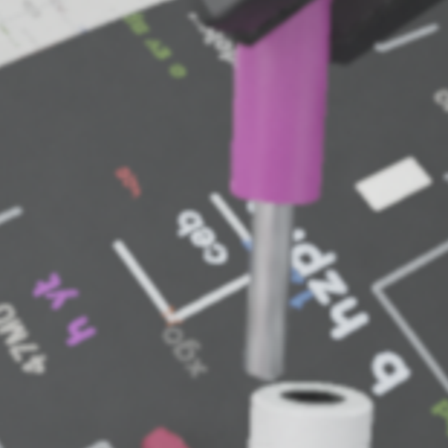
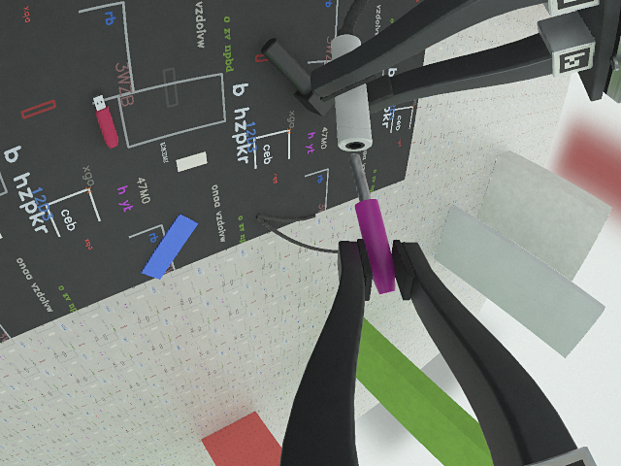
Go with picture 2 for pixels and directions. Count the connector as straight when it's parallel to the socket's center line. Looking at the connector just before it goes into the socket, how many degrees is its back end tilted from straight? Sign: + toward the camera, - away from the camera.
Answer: +5°
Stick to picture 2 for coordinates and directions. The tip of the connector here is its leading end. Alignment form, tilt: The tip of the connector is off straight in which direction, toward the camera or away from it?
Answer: The tip is off straight by 5° away from the camera.
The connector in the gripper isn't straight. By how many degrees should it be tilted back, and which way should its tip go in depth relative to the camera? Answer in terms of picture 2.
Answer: 5°, tip toward the camera
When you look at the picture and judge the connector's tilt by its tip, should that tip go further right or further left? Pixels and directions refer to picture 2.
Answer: The tip should go further right.
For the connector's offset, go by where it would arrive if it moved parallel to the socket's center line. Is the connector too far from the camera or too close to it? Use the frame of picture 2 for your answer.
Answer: Too far from the camera, by 5 mm.
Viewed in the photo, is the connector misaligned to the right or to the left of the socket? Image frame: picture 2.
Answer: Left
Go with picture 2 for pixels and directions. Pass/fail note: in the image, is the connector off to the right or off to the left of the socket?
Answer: Off to the left
